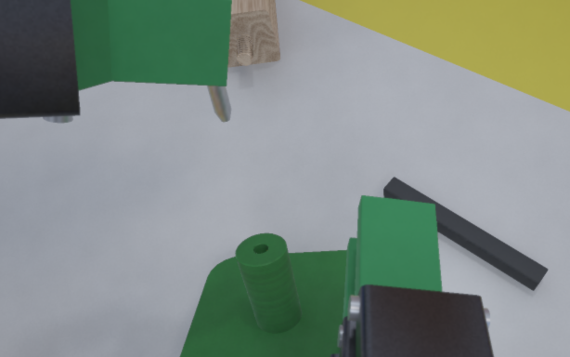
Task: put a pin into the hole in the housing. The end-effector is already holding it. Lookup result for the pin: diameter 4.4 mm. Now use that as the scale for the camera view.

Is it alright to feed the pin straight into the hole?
Yes. It's lined up and straight, so push it straight in.
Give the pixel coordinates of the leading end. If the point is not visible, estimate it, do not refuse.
(225, 120)
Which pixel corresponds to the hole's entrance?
(260, 248)
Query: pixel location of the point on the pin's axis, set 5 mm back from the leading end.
(220, 101)
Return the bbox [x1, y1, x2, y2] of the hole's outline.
[253, 243, 268, 253]
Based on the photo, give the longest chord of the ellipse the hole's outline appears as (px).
15
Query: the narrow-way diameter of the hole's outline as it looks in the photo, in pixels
9
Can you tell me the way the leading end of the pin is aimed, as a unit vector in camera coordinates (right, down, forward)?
[0.06, 0.75, 0.66]
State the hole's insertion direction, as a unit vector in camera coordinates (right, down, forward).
[0.06, 0.75, 0.66]
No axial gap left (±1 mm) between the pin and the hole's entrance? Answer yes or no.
no
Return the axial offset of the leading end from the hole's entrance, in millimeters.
43.4
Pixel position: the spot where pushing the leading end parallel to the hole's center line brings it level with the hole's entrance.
(260, 248)
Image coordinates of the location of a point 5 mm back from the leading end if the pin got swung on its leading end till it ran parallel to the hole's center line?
(220, 101)
